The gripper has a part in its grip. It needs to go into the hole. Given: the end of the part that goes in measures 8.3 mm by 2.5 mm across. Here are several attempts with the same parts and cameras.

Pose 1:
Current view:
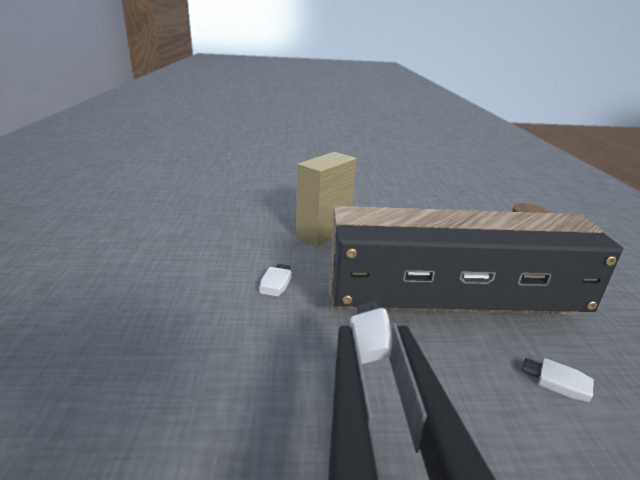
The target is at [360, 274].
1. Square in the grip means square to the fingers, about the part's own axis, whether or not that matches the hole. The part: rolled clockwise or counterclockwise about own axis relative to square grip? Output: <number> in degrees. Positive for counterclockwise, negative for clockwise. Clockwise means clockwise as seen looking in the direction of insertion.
24
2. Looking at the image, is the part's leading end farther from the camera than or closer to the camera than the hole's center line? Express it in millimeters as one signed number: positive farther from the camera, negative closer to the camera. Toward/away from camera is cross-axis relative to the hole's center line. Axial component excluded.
-3.8
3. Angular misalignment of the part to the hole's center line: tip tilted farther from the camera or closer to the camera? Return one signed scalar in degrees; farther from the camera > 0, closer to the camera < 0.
-2
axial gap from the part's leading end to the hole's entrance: 27.1 mm

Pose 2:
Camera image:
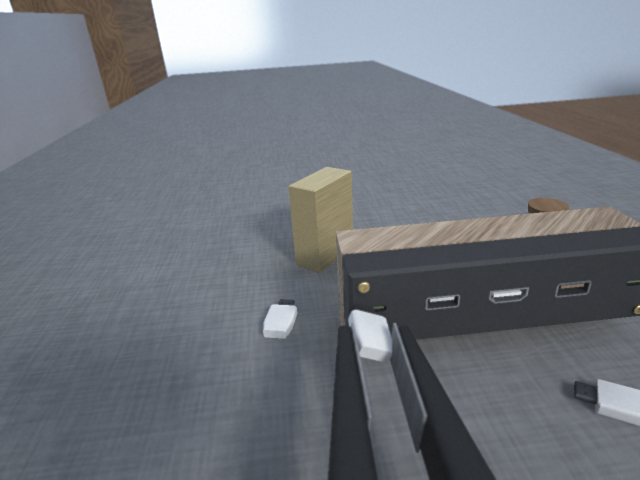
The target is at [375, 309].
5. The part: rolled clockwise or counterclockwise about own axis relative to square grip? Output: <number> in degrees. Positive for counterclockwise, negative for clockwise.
-16
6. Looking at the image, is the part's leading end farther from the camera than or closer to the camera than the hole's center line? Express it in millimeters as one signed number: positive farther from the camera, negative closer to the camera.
-2.6
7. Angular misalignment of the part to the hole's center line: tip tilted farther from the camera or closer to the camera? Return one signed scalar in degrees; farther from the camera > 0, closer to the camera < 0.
1
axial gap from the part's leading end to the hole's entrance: 0.3 mm

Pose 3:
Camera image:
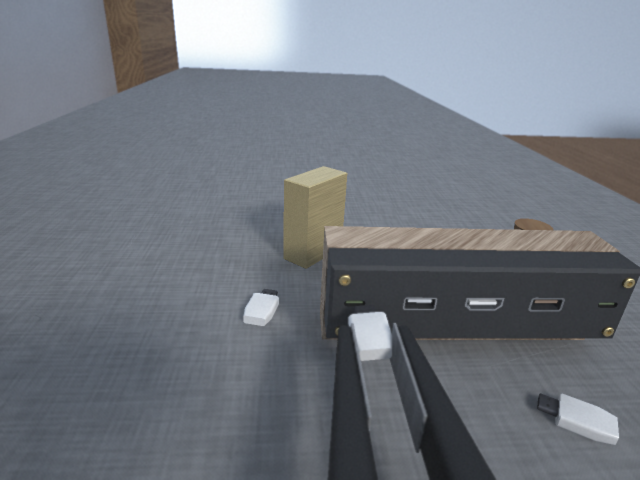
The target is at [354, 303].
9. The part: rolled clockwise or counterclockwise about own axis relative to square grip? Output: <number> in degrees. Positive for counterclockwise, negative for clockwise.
6
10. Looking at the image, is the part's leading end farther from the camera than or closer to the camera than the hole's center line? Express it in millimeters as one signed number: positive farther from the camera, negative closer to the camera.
-1.2
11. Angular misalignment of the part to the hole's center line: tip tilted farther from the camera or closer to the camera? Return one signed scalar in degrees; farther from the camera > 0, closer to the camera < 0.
0
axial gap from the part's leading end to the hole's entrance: 5.5 mm

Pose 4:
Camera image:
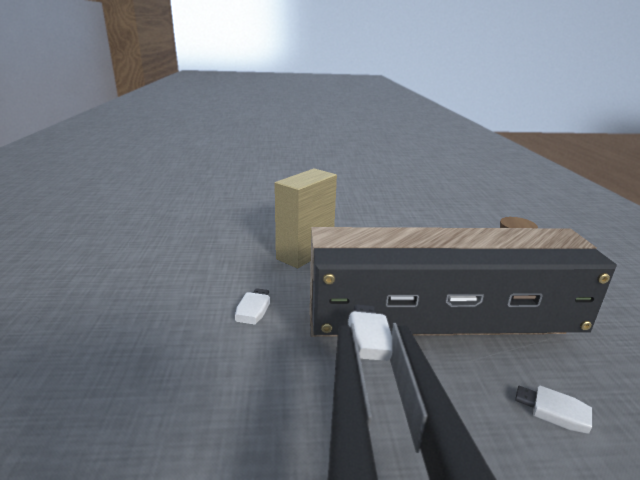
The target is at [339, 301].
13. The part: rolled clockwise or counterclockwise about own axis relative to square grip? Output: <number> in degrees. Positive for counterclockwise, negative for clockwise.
-7
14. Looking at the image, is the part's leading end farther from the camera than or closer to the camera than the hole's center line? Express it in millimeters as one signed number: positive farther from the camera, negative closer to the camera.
-3.4
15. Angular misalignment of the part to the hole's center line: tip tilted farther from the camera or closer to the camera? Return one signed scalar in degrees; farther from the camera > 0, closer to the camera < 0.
0
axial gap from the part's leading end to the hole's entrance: 12.0 mm

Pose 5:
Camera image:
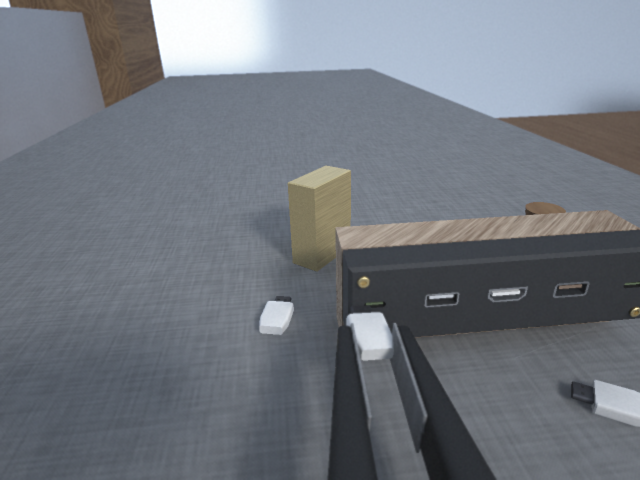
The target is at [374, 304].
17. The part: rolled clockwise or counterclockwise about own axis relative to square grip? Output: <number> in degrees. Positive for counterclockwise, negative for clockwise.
0
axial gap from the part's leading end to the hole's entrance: 0.3 mm

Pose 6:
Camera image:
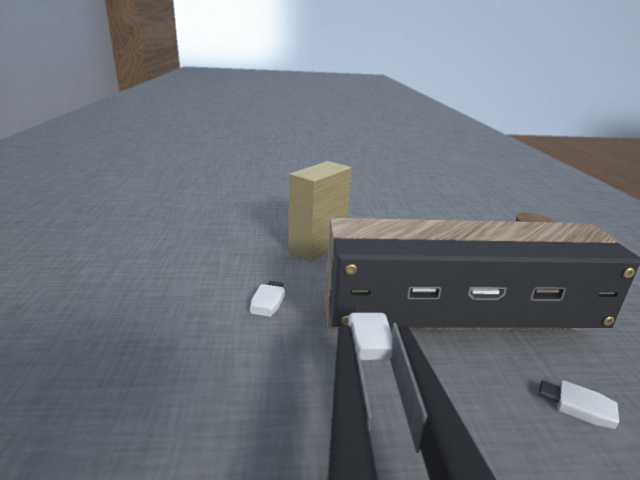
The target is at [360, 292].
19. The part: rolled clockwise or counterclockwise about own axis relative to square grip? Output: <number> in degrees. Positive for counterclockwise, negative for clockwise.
0
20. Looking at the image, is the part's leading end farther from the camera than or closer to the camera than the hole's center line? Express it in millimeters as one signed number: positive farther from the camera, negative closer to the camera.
0.0
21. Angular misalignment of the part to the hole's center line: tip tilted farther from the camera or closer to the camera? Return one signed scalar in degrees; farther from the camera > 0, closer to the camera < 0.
0
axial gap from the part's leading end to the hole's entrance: 10.4 mm

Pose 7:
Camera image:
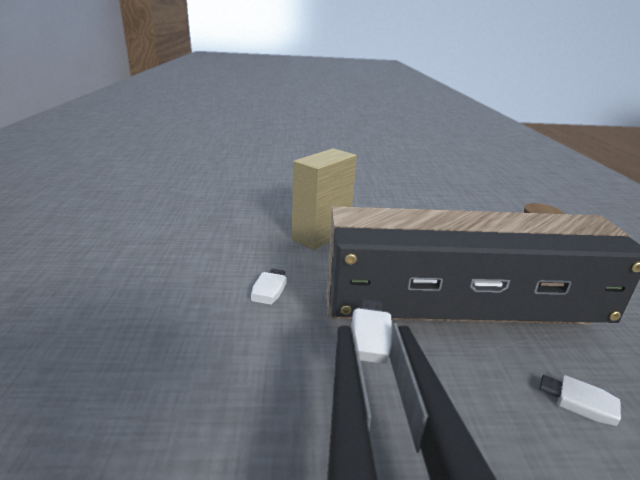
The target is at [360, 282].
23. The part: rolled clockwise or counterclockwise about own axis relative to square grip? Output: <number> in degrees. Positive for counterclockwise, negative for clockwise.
-2
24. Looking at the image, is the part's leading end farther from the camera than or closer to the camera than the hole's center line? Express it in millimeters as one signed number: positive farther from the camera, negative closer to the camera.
2.3
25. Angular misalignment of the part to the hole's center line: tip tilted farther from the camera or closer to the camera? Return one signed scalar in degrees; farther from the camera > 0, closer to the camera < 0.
-5
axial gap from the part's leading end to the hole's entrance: 11.1 mm
